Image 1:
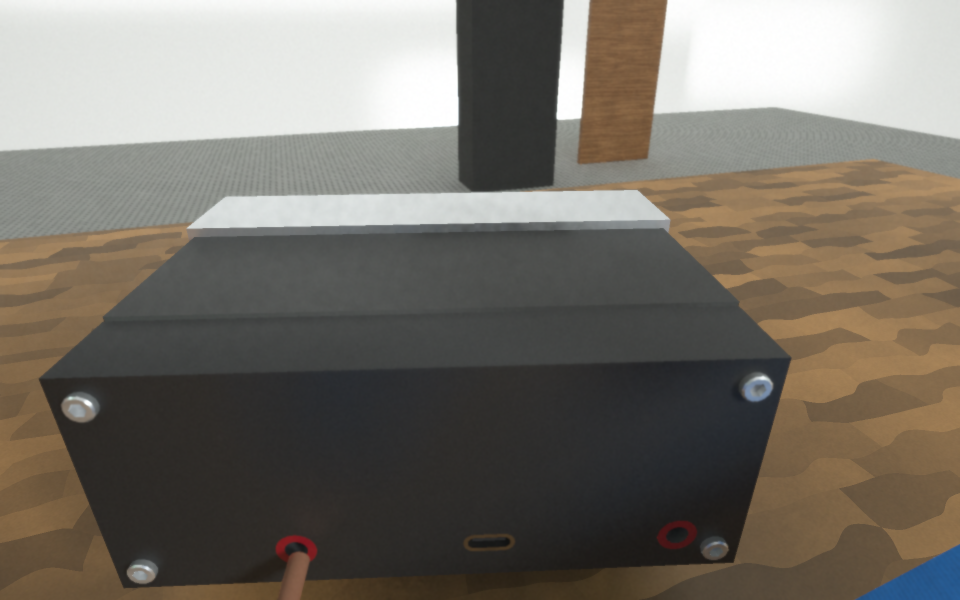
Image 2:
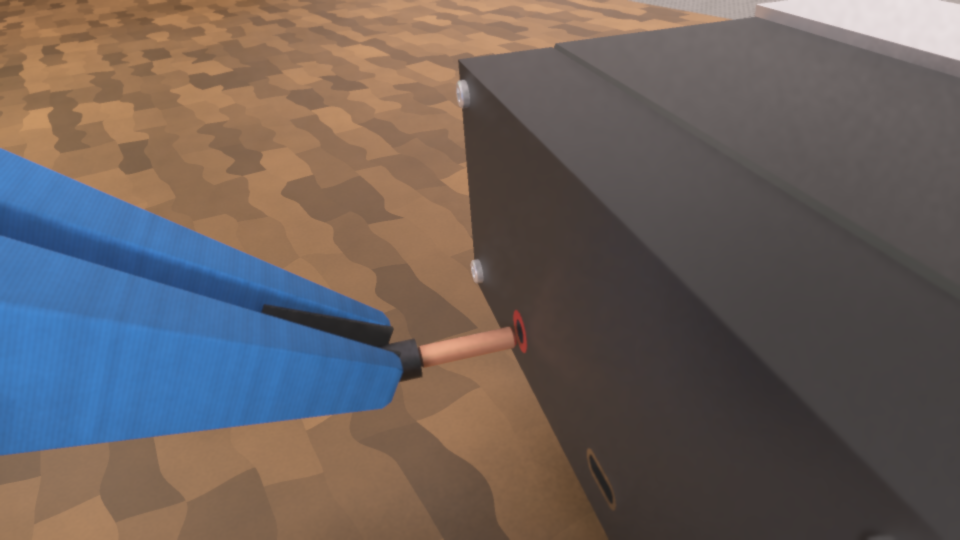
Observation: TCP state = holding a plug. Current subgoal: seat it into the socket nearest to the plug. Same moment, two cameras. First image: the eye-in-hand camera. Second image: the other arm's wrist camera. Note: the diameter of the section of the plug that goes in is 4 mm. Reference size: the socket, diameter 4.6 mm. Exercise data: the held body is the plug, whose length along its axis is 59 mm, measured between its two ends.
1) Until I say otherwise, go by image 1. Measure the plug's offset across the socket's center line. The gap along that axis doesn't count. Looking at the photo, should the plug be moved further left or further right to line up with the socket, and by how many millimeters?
Further left, 1.0 mm
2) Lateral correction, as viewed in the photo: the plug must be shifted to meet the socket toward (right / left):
Left
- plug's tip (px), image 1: (300, 556)
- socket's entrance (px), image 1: (296, 550)
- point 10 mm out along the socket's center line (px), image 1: (283, 595)
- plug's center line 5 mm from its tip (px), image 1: (294, 579)
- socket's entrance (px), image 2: (520, 331)
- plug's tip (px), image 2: (514, 336)
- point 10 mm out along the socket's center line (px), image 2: (467, 342)
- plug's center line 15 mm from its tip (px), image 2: (434, 354)
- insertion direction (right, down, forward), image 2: [0.97, -0.18, 0.18]
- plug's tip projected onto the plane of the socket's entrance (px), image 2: (521, 335)
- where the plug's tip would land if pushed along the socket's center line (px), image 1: (301, 550)
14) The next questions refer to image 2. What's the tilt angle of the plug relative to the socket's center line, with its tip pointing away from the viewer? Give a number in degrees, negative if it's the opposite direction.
-1
